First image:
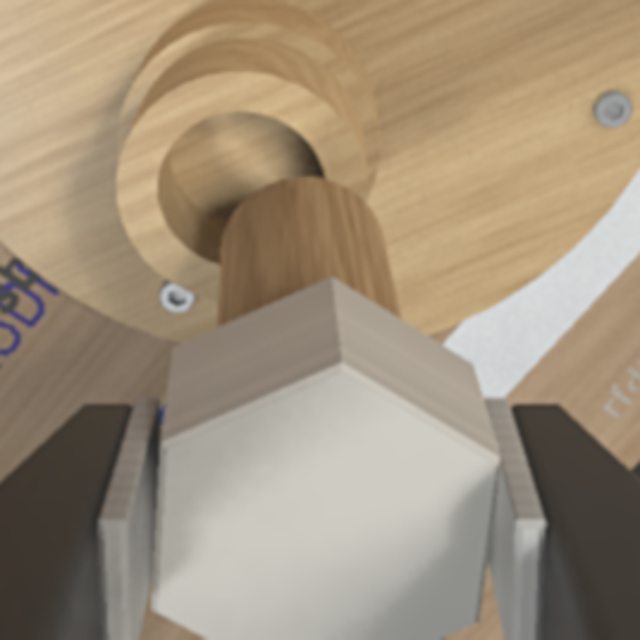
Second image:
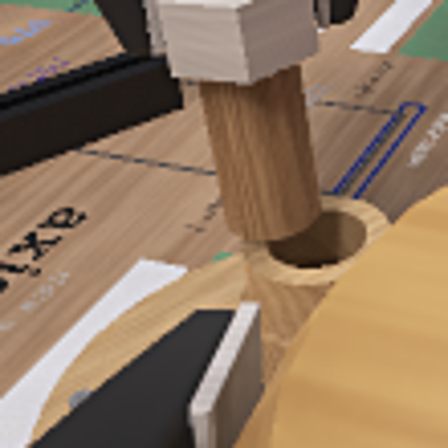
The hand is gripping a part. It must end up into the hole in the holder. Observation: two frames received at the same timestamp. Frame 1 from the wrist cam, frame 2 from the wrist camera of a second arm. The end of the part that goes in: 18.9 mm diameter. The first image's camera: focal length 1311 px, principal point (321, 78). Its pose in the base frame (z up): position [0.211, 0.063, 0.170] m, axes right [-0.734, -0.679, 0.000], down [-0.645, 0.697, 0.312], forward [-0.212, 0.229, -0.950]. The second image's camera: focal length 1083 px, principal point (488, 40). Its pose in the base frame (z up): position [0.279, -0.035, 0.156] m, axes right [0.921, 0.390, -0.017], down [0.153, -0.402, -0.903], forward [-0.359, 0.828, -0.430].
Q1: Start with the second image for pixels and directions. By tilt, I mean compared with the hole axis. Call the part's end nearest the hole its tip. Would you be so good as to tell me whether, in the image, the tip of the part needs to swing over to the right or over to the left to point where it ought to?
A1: It needs to swing 2° over to the left.
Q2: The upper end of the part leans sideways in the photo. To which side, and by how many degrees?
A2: Left, 2°
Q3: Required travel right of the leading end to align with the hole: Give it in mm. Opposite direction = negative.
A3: 7.9
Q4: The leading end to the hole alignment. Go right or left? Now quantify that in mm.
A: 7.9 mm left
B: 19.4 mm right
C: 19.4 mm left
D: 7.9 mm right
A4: D
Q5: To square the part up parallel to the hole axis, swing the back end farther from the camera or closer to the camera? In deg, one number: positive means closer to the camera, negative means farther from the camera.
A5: -1
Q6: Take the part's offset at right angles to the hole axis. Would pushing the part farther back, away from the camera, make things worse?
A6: Yes
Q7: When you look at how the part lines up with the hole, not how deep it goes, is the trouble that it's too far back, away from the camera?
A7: Yes
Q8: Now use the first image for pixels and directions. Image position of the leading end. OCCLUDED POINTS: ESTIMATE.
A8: (303, 252)
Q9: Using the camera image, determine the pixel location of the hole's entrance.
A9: (242, 191)
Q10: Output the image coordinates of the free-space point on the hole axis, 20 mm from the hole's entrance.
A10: (230, 268)
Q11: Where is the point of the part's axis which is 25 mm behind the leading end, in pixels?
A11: (311, 361)
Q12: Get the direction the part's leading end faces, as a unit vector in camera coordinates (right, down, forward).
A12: [-0.05, -0.29, 0.95]
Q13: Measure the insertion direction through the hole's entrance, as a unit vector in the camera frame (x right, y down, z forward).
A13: [0.00, -0.31, 0.95]
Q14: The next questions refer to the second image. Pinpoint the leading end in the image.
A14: (273, 211)
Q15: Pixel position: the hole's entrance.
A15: (317, 237)
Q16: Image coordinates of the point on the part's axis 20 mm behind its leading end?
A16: (258, 126)
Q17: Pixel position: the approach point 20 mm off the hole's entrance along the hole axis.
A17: (308, 151)
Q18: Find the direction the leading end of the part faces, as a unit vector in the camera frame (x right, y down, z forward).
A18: [0.05, 0.89, 0.46]
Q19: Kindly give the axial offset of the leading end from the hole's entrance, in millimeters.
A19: 4.2
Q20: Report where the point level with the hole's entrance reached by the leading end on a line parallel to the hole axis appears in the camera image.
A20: (276, 229)
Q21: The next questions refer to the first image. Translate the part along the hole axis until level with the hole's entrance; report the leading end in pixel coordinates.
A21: (303, 237)
